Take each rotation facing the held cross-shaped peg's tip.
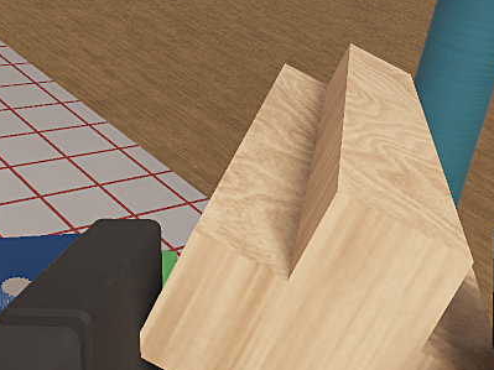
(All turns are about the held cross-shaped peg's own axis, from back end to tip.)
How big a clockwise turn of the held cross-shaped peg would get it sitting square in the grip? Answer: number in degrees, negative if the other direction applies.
+28
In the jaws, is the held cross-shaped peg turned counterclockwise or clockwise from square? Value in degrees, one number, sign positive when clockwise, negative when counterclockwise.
-28
